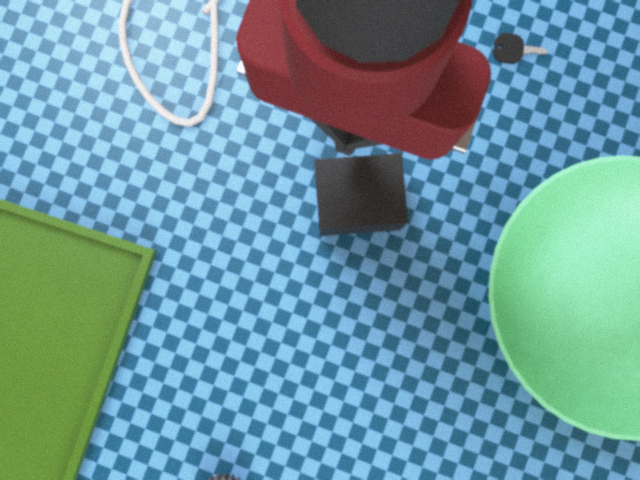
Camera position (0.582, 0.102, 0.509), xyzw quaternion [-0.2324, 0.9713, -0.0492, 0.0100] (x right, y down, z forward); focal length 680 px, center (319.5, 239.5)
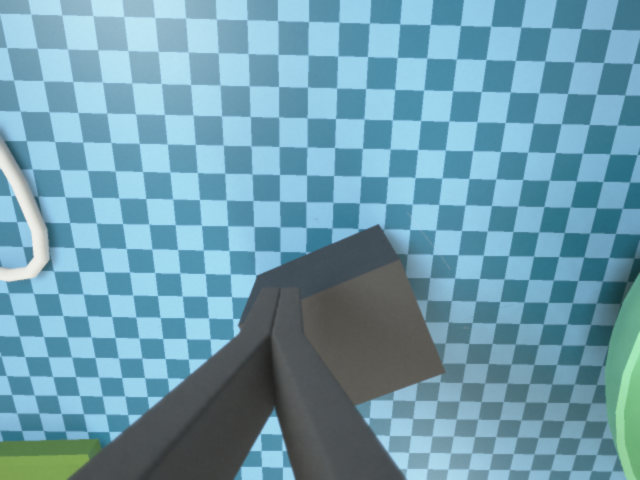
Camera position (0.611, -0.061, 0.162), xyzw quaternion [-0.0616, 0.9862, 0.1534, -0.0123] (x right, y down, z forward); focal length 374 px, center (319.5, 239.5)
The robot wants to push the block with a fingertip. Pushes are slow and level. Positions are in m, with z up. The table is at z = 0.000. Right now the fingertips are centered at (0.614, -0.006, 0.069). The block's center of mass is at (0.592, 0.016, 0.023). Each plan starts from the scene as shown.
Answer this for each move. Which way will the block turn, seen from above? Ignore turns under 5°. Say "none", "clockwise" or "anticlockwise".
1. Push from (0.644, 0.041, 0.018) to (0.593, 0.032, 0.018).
anticlockwise
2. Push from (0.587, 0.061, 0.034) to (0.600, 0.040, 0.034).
clockwise
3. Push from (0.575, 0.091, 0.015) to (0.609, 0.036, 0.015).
clockwise
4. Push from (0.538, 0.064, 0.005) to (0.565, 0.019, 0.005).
anticlockwise
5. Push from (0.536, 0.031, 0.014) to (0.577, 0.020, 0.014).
anticlockwise
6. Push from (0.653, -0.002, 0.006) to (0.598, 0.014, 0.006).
anticlockwise
